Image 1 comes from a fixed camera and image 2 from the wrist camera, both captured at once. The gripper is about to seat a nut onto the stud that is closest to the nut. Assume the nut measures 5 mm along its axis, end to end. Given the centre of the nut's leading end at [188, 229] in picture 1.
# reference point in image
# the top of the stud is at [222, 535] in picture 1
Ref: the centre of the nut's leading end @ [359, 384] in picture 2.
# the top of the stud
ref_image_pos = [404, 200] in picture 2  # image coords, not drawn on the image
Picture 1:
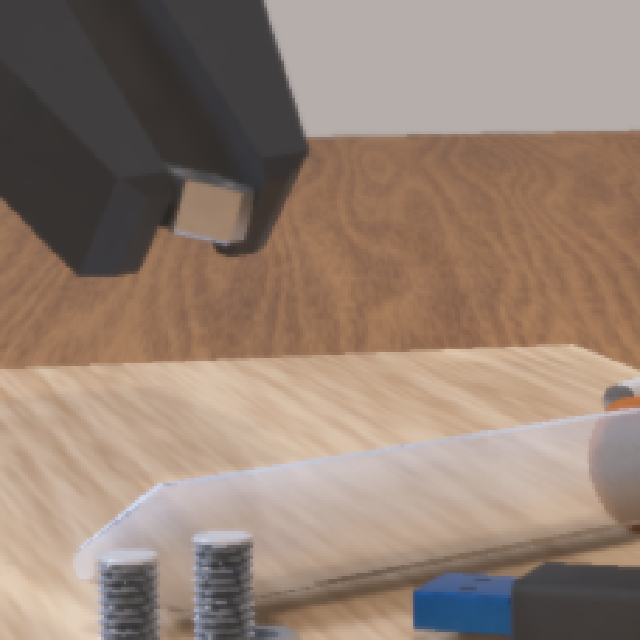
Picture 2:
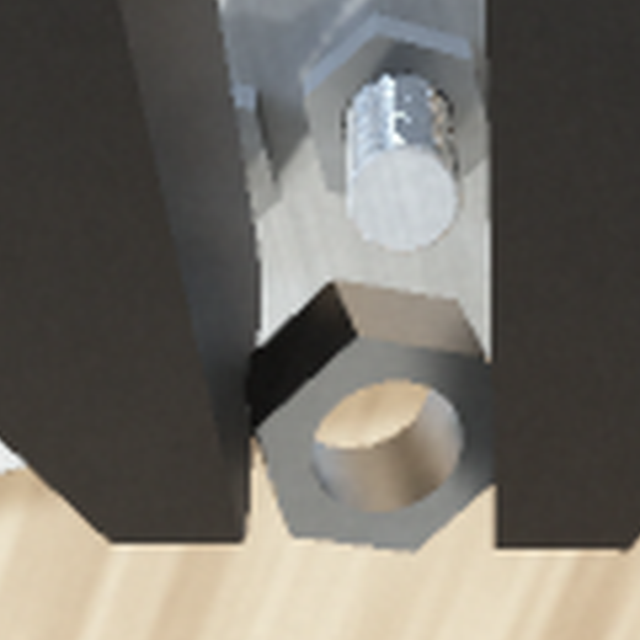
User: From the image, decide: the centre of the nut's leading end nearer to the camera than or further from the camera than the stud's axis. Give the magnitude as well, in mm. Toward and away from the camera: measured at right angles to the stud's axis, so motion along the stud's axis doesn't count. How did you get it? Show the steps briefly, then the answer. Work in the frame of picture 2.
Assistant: Picture 2: leading end at [359, 384], stud at [404, 200]
Picture 1: leading end at [188, 229], stud at [222, 535]
Let g be the gap along the axis, d the offset away from picture 2's camera, and s the offset to the right in picture 2
s ≈ -2.5 mm
In picture 2 it looks 7.6 mm out along the axis: 0.3 g + 0.95 d + 0.03 s = 7.6
In picture 1 it looks 28.6 mm out along the axis: 0.98 g - 0.14 d + 0.1 s = 28.6
Solving: g = 29.3 mm, d = -1.2 mm
Answer: nearer, 1.2 mm
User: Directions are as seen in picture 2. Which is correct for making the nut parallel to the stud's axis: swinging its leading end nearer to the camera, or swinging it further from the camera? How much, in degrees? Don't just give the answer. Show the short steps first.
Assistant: Leading end at [359, 384]
10 mm back along its center line: [415, 513]
If it were straight, that would be at [361, 475]
The difference has a component of 44.5 px further from the camera
At about 23.53 px/mm, that's 44.5 / 23.53 = 1.9 mm
Its rear end leans asin(1.9 / 10) = 11° that way, so its leading end points nearer to the camera
Answer: further, 11°
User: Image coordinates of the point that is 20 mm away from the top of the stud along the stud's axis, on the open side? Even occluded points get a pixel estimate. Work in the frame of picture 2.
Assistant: [413, 330]
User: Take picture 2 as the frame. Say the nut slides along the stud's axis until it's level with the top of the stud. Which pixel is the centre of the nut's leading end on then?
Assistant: [354, 184]
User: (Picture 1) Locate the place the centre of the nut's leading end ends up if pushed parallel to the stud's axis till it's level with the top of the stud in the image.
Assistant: [194, 537]
